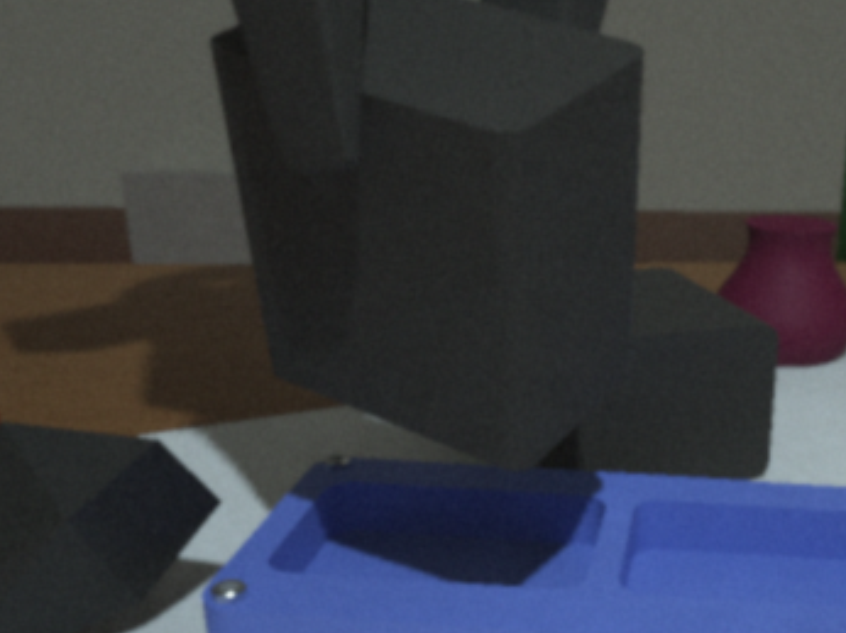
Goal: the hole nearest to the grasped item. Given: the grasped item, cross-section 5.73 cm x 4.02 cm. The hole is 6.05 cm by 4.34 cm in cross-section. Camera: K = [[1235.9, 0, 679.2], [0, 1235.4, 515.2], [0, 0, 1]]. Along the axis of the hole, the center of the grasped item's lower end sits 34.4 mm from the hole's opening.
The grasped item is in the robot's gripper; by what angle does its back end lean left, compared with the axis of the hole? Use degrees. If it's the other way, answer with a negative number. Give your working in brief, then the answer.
Bottom at (454,367)
50 mm back along its center line: (435,112)
If it were straight, that would be at (444,88)
The difference has a component of 9.8 px left
At about 6.1 px/mm, that's 9.8 / 6.1 = 1.6 mm
Its back end leans asin(1.6 / 50) = 2° that way, so its bottom points right
Final answer: 2
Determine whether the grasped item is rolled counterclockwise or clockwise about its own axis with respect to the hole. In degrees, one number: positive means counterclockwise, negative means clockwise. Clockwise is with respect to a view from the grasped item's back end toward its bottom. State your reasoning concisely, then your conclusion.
Across its bottom, its midline runs from (334,321) to (584,417)
Matched to the hole, that would run from (304,354) to (605,381)
So it's rolled about 24° clockwise
Final answer: -24
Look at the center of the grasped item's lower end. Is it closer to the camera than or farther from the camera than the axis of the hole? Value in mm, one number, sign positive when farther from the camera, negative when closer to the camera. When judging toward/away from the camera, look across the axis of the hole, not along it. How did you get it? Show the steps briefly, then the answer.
Bottom at (454,367), hole at (446,531)
Gap along the axis ≈ 34.4 mm
Pushed straight in, it lands at (460,532)
Its miss has a component of 2.1 px closer to the camera
Scale that way ≈ 2.12 px/mm
Offset = 2.1 / 2.12 = 1.0 mm
Final answer: -1.0
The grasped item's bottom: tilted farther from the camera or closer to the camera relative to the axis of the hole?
Farther
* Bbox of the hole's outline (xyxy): [258, 480, 608, 591]
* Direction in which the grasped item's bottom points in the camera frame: [-0.06, 0.75, 0.66]
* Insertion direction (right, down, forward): [-0.04, 0.91, 0.41]
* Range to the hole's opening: 25.2 cm
